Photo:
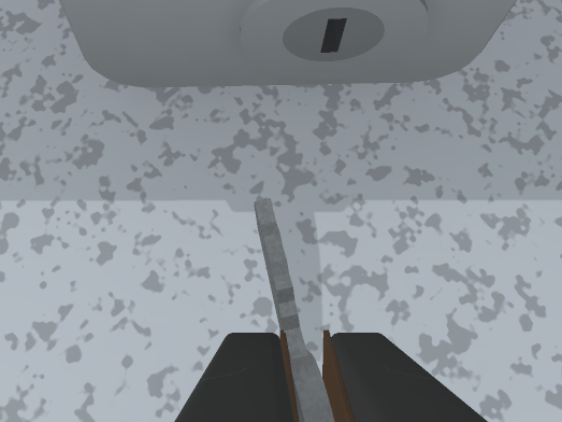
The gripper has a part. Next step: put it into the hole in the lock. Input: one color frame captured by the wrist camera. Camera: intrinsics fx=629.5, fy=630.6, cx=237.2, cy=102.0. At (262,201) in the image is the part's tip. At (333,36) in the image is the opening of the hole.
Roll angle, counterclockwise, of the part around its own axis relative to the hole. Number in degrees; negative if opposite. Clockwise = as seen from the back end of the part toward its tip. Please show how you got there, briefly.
Across its tip, its midline runs from (254,202) to (269,199)
Matched to the hole, that would run from (254,202) to (269,199)
So it's rolled about 0°
Answer: 0

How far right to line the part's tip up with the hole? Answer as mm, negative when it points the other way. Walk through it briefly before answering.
Tip at (262,201), hole at (333,36)
Gap along the axis ≈ 24.5 mm
Pushed straight in, it lands at (255,38)
Its miss has a component of 77.7 px left
Scale that way ≈ 6.9 px/mm
Offset = 77.7 / 6.9 = 11.3 mm
Answer: +11.3

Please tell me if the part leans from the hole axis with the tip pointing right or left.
Left

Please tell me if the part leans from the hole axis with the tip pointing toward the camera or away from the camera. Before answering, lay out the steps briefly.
If it were straight, the part would be seen about 73° from end-on
It's seen about 84° from end-on
Its back end leans 84 - 73 = 11° away from the camera, so its tip points toward the camera
Answer: Toward
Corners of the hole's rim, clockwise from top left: (328,18), (347,18), (337,52), (320,52)
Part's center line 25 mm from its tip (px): (309,409)
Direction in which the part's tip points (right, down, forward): [-0.21, -0.94, 0.26]
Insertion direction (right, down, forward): [-0.02, -0.90, 0.44]
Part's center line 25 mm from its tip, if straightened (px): (270,418)
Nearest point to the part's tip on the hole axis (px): (350,198)
